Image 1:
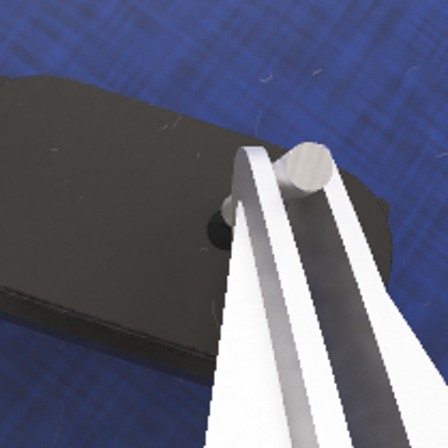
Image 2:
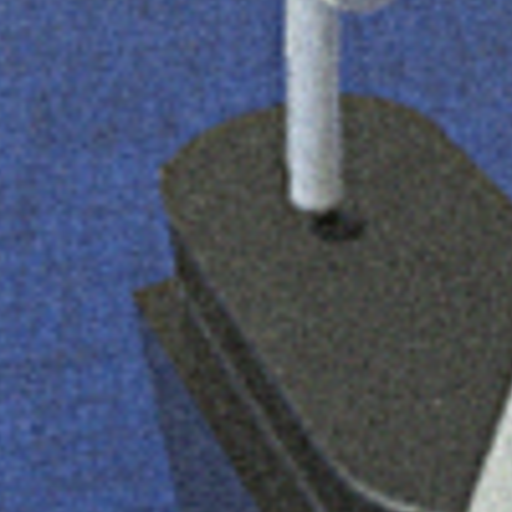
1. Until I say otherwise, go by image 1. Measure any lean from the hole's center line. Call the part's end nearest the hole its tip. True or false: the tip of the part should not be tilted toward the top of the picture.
True
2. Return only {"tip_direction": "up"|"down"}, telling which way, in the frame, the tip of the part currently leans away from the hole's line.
{"tip_direction": "up"}
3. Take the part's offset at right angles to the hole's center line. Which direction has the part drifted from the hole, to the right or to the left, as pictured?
It has drifted to the right.
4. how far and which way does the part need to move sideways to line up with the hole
1 mm left
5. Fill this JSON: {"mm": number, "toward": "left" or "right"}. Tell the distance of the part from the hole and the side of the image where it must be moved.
{"mm": 1, "toward": "left"}
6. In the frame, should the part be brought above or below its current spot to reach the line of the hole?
Below
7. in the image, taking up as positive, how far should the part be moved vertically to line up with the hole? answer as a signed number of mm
-3 mm
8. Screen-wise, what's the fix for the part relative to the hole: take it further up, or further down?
Take it further down on the screen.
